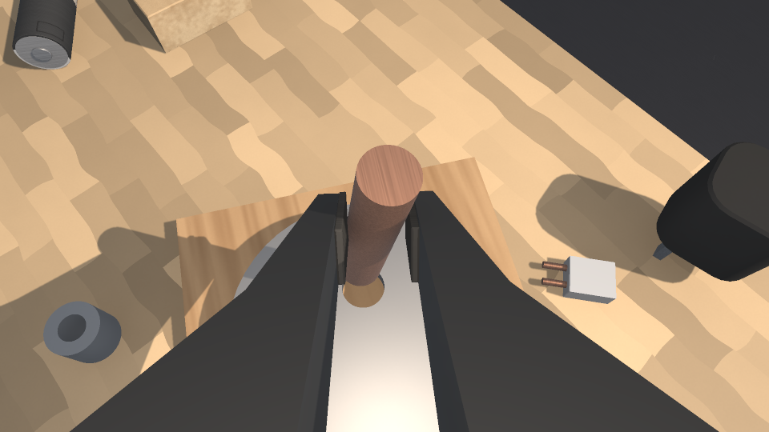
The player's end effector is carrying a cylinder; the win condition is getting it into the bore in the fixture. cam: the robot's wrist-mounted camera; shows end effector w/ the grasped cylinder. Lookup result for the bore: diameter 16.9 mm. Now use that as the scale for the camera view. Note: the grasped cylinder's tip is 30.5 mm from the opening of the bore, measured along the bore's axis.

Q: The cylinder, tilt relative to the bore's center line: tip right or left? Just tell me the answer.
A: Left
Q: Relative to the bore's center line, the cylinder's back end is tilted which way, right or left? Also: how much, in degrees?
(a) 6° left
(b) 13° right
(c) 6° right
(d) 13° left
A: c
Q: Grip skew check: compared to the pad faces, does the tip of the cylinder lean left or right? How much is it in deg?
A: Left, 7°
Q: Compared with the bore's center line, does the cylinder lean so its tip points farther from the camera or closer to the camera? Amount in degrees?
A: Farther, 4°
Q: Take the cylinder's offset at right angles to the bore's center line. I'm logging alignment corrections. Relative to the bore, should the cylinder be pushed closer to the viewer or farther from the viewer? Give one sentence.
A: It should be pushed farther from the viewer.
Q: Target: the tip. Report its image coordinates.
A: [360, 265]
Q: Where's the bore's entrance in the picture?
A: [363, 286]
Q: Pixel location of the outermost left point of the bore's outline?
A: [341, 288]
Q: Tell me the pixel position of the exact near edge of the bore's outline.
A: [364, 307]
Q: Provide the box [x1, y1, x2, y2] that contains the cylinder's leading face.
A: [339, 245, 380, 286]
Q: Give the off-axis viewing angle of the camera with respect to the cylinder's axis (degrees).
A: 16°
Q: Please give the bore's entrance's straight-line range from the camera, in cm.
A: 20.7 cm
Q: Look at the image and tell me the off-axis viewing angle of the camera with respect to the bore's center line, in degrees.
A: 17°
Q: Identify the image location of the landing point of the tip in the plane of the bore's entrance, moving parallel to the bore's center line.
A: [362, 291]
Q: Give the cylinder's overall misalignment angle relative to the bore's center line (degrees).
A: 8°
